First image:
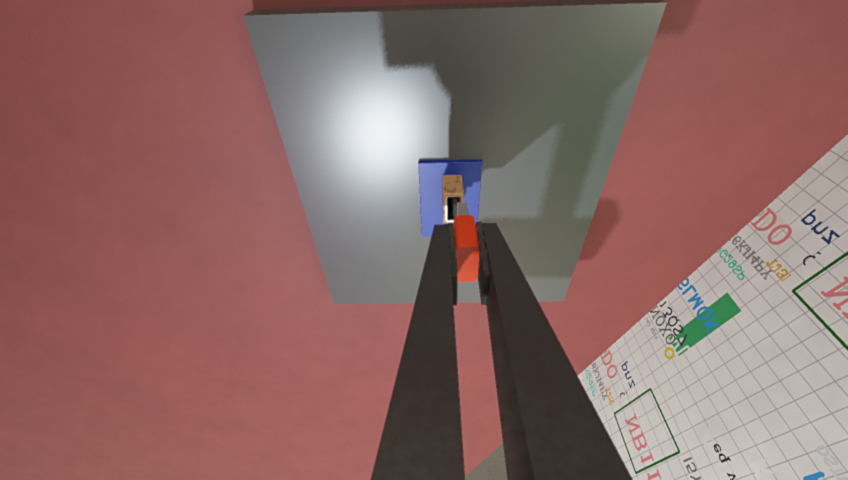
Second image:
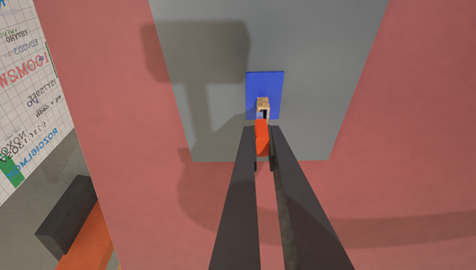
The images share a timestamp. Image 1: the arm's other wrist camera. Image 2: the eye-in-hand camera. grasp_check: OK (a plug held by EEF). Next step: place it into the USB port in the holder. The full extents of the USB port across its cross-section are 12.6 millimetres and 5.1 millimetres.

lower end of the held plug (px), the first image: (461, 213)
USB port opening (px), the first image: (453, 209)
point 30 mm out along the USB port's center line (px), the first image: (457, 259)
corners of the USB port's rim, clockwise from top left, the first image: (447, 197), (459, 196), (458, 220), (446, 220)
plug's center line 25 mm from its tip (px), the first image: (466, 255)
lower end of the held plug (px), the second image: (259, 118)
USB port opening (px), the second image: (263, 116)
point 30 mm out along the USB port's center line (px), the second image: (267, 144)
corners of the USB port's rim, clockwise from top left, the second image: (260, 109), (267, 109), (266, 122), (259, 122)
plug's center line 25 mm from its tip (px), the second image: (261, 141)
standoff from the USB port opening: 2.7 mm
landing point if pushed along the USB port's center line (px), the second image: (258, 116)
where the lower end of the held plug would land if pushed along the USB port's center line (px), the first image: (461, 209)

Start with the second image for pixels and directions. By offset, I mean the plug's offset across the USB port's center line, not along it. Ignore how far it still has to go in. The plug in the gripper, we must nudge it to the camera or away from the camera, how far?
Away from the camera, 0.8 mm.

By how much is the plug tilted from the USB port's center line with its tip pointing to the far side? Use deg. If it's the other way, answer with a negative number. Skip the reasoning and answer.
0.0

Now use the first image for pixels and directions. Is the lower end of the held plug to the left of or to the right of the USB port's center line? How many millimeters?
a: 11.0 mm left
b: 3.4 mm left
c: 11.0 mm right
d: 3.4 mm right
d

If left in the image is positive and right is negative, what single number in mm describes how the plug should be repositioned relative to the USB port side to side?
+3.4 mm
